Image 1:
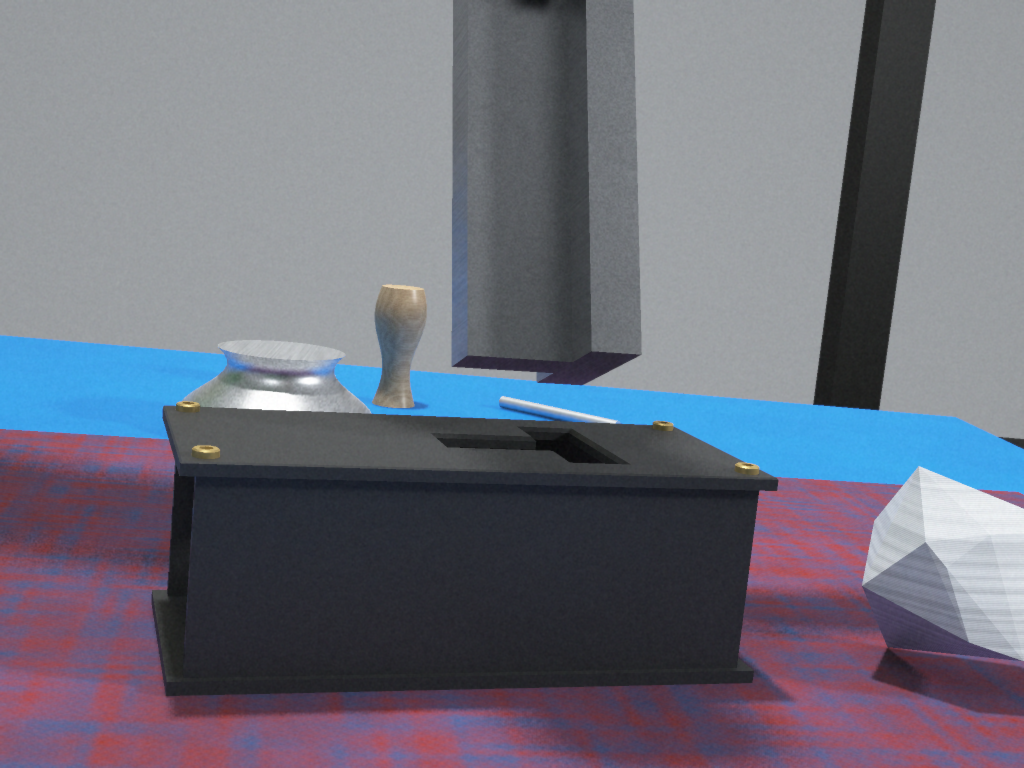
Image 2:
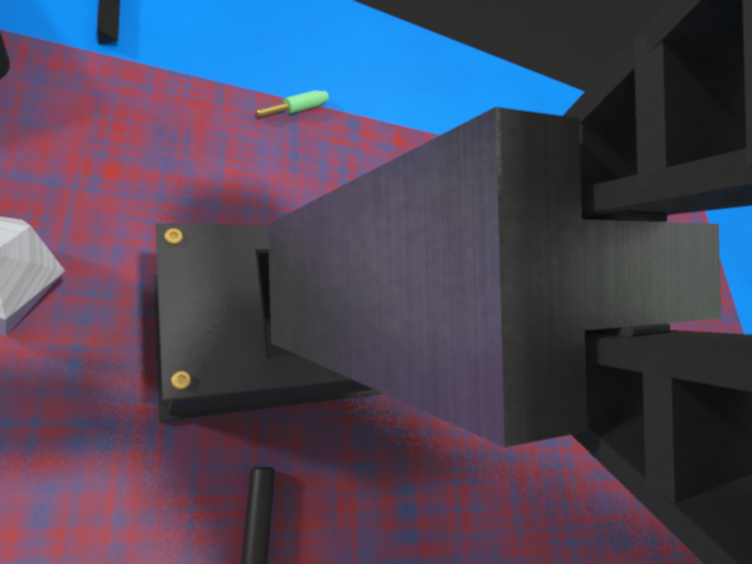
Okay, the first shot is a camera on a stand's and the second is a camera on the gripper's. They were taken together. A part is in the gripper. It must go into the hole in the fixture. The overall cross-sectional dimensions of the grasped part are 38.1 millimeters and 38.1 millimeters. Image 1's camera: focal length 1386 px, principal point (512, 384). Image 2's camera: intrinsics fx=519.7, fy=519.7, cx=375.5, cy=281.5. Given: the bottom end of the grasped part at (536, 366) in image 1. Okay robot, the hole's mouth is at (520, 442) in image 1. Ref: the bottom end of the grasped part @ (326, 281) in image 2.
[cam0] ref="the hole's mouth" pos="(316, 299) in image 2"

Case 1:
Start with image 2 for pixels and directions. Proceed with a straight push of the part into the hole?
No. Tilt the part's back end 3° left and 20° toward the top of the picture, pivoting on its tip. Move the part 2.0 mm right and 0.5 mm toward the top of the picture. Then push it straight in.
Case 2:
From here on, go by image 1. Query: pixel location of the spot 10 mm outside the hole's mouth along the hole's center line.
(524, 401)
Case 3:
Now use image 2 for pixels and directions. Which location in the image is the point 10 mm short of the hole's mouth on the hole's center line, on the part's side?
(324, 290)
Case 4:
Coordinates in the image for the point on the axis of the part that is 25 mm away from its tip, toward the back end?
(353, 281)
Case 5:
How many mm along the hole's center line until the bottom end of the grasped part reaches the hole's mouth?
18.7 mm
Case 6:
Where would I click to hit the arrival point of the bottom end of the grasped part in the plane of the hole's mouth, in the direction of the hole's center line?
(311, 300)
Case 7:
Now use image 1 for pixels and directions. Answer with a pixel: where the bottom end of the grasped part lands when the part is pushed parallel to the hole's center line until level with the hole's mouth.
(528, 442)
